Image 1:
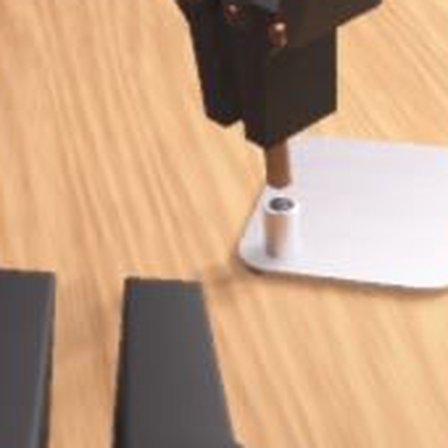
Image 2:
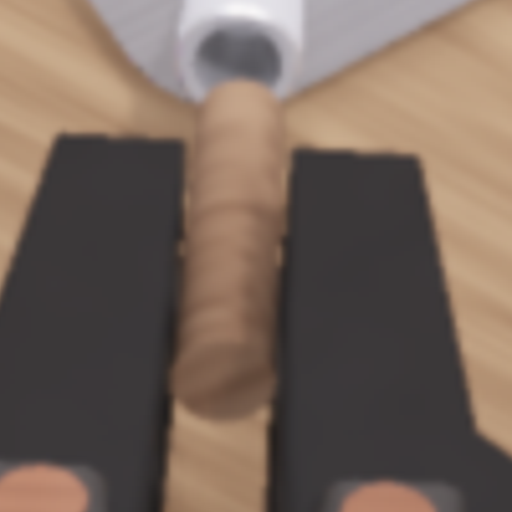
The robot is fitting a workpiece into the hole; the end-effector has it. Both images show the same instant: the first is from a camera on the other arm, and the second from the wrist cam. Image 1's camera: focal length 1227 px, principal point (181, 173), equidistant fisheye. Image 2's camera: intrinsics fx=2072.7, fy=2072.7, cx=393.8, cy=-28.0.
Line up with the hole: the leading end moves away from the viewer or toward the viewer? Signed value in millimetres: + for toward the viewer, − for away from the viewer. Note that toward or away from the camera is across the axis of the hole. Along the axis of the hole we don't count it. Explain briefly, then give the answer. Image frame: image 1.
Image 1: leading end at (279, 181), hole at (280, 204)
Image 2: leading end at (241, 117), hole at (237, 65)
Let g be the gap along the axis, d the offset away from image 1's camera, and s the offset to the right in image 1
s ≈ -0.1 mm
In image 1 it looks 5.8 mm out along the axis: 0.84 g + 0.54 d = 5.8
In image 2 it looks 3.9 mm out along the axis: 0.43 g - 0.57 d - 0.69 s = 3.9
Solving: g = 7.6 mm, d = -1.0 mm
So: -1.0
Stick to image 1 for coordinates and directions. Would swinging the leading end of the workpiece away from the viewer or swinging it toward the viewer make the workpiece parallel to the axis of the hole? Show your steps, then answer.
If it were straight, the workpiece would be seen about 59° from end-on
It's seen about 55° from end-on
Its back end leans 59 - 55 = 4° toward the viewer, so its leading end points away from the viewer
So: Toward
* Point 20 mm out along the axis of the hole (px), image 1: (279, 137)
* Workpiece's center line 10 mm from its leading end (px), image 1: (276, 149)
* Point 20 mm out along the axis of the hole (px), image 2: (224, 189)
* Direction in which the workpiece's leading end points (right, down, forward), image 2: [-0.03, -0.47, 0.88]
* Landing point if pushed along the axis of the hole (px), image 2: (245, 74)
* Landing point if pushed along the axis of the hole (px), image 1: (280, 206)
